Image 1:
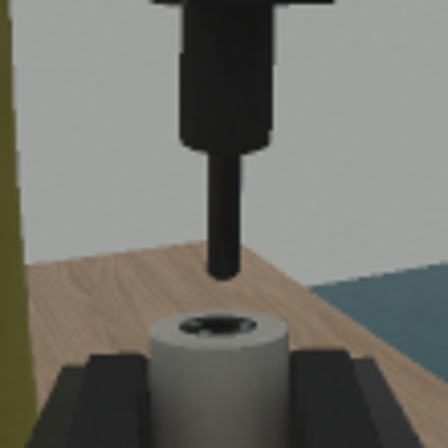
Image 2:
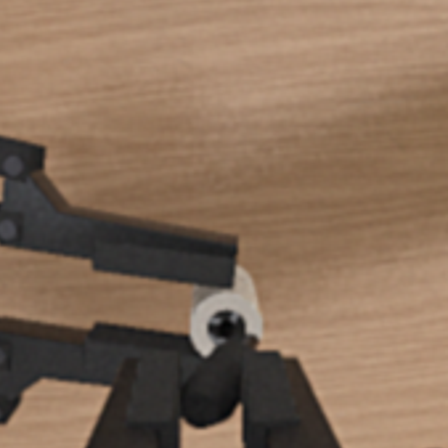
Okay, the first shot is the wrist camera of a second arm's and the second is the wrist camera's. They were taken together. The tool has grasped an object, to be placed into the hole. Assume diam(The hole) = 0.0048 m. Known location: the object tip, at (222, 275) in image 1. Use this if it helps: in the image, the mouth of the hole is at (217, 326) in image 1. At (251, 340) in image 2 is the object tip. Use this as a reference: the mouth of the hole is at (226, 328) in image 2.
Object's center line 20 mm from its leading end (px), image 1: (225, 122)
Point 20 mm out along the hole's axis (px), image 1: (214, 159)
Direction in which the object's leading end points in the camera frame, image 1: [-0.03, 0.96, 0.26]
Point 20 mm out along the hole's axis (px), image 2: (229, 355)
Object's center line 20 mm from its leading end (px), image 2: (231, 368)
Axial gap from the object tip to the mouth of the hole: 4.9 mm
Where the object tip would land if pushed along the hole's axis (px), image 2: (250, 334)
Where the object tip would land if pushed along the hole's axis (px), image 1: (223, 314)
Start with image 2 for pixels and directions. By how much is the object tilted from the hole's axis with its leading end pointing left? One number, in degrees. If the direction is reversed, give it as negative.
-14
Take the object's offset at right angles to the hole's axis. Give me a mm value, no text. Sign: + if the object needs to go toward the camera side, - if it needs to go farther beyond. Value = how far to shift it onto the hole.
2.2
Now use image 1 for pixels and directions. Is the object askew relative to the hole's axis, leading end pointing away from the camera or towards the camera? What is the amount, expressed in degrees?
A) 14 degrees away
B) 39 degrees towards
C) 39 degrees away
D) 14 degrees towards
A
